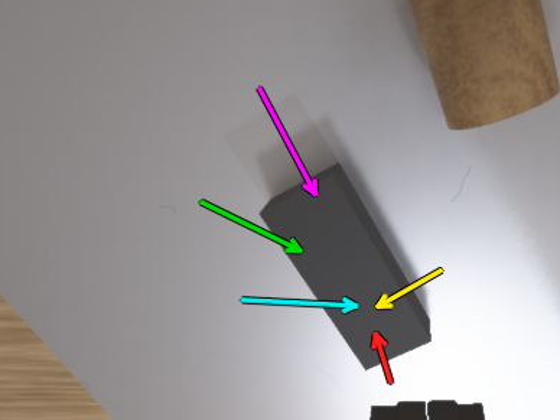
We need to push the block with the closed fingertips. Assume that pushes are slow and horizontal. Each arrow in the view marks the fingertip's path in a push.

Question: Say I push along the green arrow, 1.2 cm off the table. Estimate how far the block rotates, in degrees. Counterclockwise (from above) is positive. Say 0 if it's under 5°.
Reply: -22
